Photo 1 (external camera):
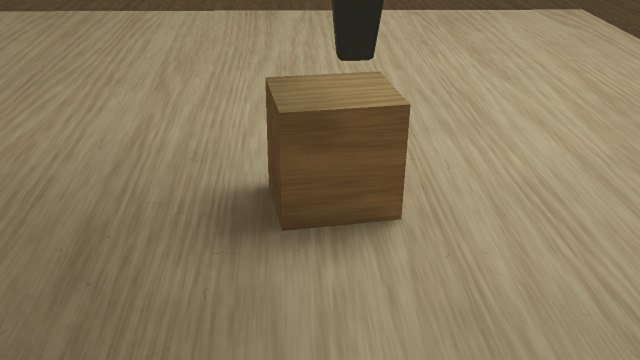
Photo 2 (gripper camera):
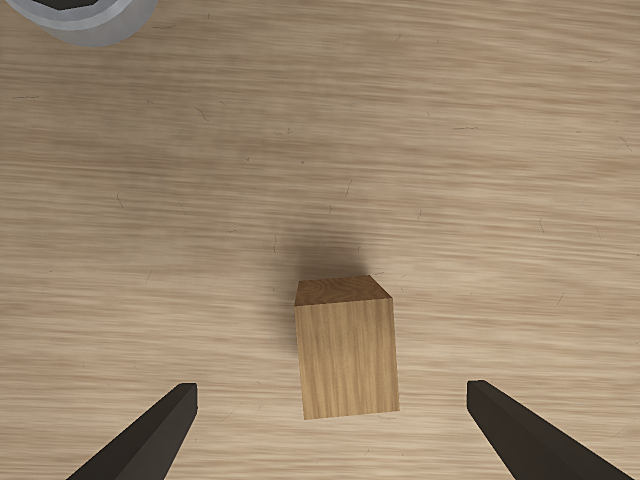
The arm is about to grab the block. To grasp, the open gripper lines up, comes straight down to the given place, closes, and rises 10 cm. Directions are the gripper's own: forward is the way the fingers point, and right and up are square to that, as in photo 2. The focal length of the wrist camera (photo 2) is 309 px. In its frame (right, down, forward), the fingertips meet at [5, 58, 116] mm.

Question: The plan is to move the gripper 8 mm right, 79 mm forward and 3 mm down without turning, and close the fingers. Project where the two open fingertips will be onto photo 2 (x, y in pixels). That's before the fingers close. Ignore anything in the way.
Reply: [257, 327] and [416, 327]

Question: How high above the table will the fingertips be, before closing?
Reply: 11 mm

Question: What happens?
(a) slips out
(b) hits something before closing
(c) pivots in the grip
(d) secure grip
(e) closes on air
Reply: d

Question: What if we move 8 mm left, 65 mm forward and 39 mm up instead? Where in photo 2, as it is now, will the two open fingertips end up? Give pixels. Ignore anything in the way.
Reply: [223, 265] and [399, 265]

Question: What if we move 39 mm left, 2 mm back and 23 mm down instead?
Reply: [90, 461] and [364, 456]
